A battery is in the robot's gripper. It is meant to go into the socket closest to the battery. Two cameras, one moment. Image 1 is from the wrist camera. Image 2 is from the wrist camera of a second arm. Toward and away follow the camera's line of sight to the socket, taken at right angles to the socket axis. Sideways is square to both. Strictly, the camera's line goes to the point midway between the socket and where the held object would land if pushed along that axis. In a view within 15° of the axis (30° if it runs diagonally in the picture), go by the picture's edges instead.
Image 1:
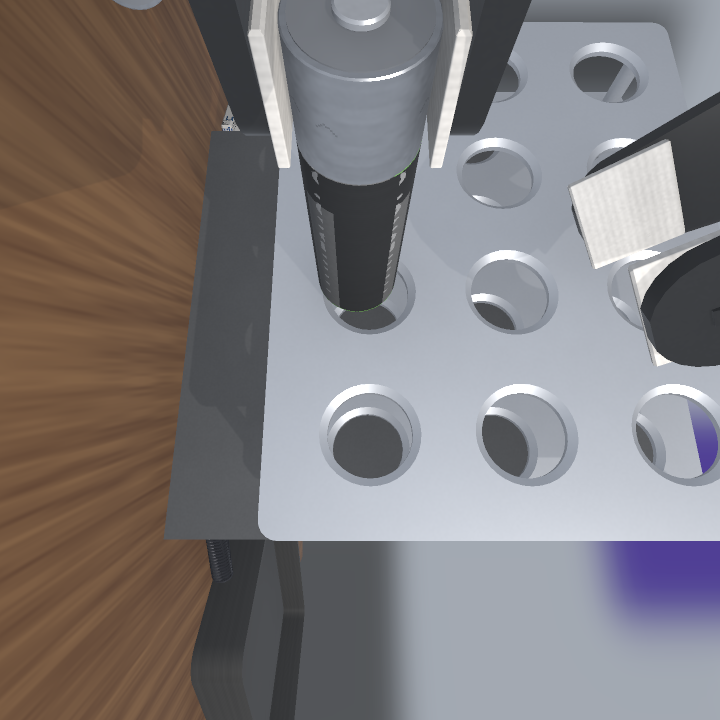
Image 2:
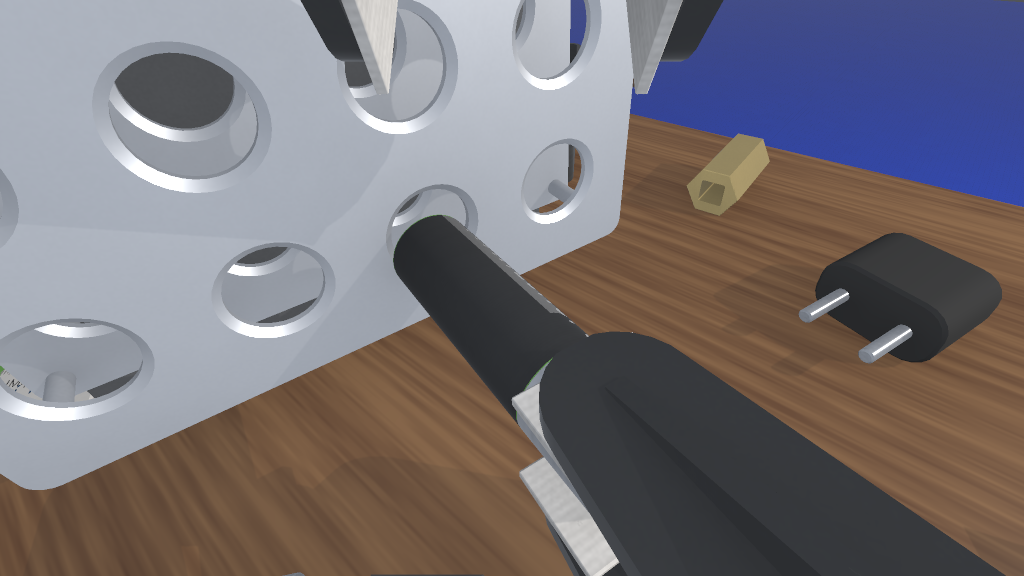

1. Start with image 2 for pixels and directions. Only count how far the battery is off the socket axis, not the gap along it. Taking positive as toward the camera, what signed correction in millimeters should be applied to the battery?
+1.7 mm

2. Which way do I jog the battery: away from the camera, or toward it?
toward

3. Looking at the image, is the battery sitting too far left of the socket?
Yes

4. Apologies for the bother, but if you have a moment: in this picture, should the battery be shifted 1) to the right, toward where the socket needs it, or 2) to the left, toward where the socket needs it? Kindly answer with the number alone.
1

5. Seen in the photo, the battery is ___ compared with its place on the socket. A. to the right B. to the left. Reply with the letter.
B

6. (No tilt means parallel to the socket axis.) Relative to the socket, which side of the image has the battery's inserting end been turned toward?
Left
